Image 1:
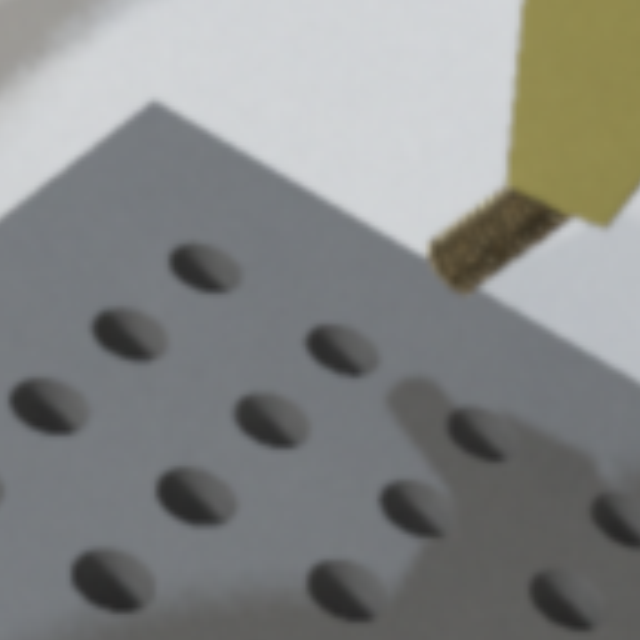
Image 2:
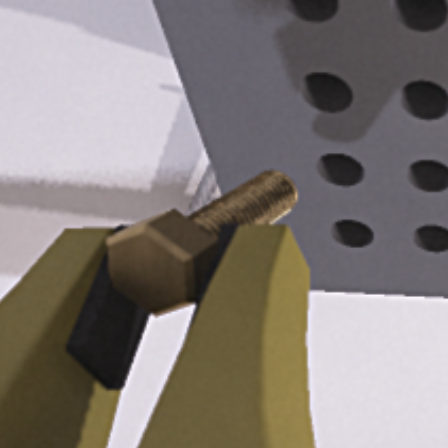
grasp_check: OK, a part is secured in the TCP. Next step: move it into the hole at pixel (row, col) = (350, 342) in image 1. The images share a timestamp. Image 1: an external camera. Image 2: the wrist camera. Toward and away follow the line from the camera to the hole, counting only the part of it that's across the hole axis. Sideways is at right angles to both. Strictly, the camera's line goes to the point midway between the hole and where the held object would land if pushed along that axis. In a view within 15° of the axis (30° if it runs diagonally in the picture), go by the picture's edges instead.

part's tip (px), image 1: (448, 267)
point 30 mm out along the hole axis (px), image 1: (452, 71)
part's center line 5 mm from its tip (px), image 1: (492, 235)
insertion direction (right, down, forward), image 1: [-0.29, 0.78, 0.56]
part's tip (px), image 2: (277, 190)
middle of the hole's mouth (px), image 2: (340, 170)
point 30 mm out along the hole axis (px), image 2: (297, 349)
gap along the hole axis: 9 mm
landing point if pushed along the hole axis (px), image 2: (291, 144)
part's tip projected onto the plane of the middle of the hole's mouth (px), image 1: (416, 343)
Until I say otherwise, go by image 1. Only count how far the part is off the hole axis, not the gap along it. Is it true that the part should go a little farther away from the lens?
No
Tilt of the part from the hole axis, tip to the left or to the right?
left
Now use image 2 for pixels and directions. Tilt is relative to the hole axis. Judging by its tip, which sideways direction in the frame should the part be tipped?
Left
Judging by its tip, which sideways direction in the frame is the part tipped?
Right
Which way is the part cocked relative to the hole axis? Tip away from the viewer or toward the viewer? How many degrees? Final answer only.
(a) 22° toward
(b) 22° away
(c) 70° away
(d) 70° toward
b
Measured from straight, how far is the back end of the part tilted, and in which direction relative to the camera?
22°, toward the camera
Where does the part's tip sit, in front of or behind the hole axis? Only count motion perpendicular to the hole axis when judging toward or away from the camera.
in front
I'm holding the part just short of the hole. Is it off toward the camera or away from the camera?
It's off toward the camera.
